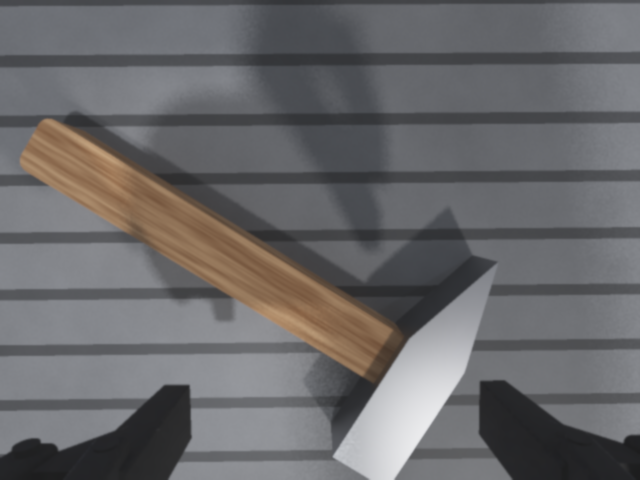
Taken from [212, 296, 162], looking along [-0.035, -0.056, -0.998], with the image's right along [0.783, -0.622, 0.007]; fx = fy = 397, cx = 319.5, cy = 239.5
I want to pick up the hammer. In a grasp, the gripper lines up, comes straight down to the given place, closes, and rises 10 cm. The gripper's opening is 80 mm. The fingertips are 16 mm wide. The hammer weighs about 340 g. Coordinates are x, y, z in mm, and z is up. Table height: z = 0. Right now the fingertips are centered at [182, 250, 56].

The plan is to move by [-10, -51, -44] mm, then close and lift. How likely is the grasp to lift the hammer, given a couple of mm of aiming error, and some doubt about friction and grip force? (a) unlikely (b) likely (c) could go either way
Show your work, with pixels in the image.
Open fingertips: [289, 469] and [491, 466]
Their height above the table: 12 mm
Way in: clear.
The fingers overlap it by 12 mm from their tips.
They meet a corner or a slope.
That's too steep for friction to hold.
Answer: a

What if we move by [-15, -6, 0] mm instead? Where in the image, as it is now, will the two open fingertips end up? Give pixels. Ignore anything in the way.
[165, 461] and [451, 456]

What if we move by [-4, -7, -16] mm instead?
[210, 411] and [460, 408]

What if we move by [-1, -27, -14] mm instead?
[255, 458] and [509, 454]

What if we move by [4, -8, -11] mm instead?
[230, 406] and [491, 402]

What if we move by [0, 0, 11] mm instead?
[176, 434] and [497, 430]

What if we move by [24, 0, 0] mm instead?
[257, 359] and [547, 356]

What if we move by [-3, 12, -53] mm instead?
[207, 331] and [403, 329]

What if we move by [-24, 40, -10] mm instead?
[53, 341] and [321, 338]
